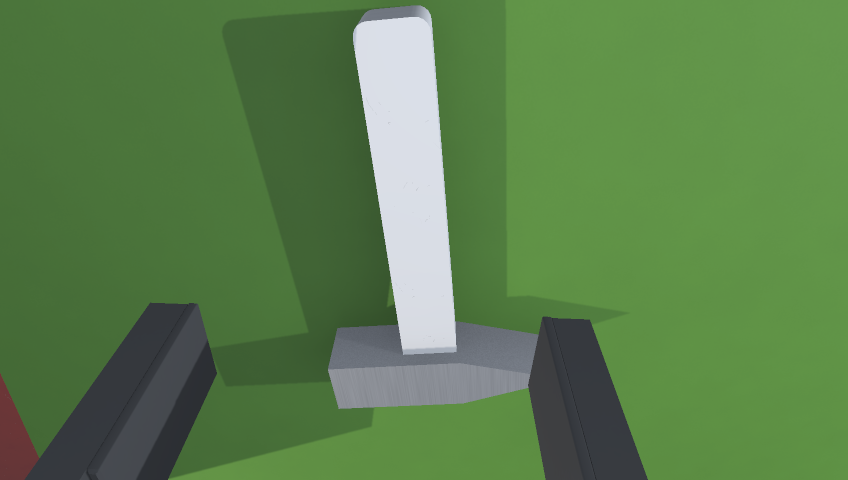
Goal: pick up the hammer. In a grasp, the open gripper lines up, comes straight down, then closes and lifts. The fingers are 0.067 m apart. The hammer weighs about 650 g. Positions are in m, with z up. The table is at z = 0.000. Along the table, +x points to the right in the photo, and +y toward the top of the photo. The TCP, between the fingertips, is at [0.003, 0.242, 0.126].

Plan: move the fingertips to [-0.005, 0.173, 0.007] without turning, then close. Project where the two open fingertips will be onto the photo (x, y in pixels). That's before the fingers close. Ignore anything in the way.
[318, 265] and [460, 270]

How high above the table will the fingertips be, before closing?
0.007 m

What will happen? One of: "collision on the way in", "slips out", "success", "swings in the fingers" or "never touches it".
swings in the fingers

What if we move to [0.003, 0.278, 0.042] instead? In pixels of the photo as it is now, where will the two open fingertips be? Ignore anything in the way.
[283, 54] and [504, 62]

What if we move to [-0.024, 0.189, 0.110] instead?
[180, 429] and [410, 438]

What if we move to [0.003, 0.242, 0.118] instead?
[223, 311] and [528, 323]

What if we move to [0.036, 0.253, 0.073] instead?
[387, 177] and [627, 186]

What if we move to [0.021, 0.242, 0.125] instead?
[296, 335] and [619, 348]

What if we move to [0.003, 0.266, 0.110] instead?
[212, 197] and [535, 209]
